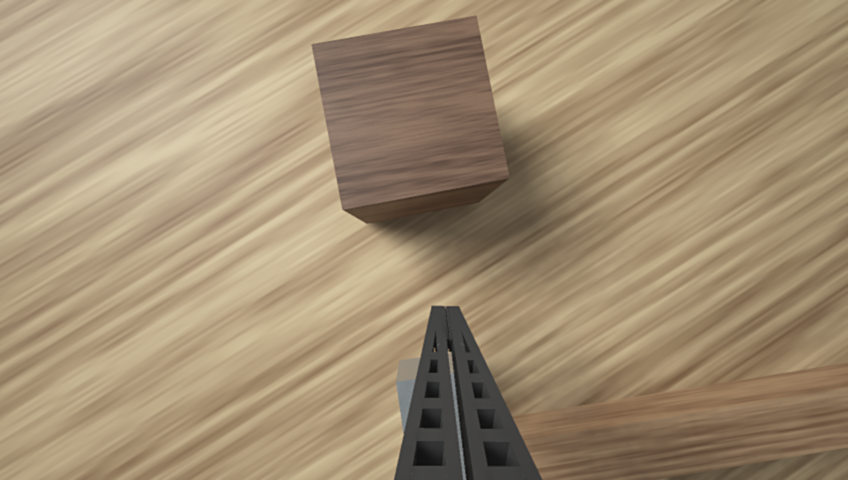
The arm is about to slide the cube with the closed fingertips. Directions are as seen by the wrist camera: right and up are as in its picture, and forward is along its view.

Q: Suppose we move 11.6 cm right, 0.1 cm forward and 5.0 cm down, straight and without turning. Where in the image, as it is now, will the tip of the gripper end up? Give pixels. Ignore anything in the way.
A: [788, 459]

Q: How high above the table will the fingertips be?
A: 3.2 cm

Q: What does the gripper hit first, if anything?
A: Nothing

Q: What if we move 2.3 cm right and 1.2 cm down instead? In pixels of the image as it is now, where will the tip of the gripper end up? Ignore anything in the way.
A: [513, 347]

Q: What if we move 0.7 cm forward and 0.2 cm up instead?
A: [442, 301]
